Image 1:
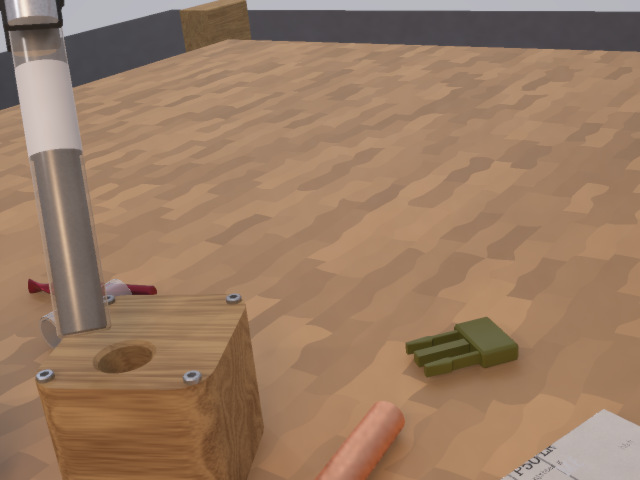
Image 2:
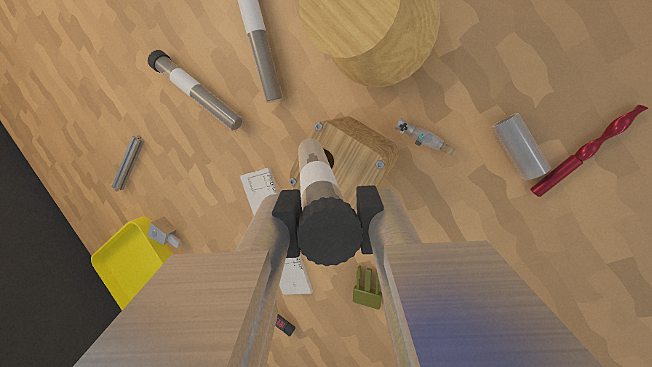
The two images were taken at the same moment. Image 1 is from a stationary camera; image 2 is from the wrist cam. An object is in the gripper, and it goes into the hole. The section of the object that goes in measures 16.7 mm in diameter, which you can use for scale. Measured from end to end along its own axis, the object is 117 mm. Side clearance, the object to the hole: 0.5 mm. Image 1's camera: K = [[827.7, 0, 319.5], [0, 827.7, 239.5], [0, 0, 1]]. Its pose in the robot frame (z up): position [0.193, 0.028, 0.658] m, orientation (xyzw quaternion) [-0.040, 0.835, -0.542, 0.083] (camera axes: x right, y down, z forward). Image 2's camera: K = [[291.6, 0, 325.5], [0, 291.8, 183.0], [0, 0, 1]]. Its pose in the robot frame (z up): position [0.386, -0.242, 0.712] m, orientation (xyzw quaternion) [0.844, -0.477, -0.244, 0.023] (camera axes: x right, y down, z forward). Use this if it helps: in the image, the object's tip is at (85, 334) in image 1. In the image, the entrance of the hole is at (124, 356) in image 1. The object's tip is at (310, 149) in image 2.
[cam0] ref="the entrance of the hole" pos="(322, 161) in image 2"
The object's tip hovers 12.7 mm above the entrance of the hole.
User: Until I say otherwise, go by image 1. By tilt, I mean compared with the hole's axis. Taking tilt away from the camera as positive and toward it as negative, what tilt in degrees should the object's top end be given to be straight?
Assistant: -29°
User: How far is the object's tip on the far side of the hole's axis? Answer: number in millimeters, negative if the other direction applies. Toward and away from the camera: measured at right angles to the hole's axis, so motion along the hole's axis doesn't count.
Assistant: -2.9
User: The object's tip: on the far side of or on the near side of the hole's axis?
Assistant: Near side
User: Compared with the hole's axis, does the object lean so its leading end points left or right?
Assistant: Left
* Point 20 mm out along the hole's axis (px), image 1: (112, 302)
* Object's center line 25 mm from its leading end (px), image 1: (72, 256)
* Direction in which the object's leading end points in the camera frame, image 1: [0.19, 0.98, -0.09]
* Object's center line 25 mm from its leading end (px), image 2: (312, 159)
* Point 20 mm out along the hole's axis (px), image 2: (310, 167)
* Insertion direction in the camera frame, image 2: [0.39, -0.27, 0.88]
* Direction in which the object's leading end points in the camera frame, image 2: [-0.10, -0.34, 0.93]
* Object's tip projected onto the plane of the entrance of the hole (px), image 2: (318, 147)
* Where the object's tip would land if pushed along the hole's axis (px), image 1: (93, 368)
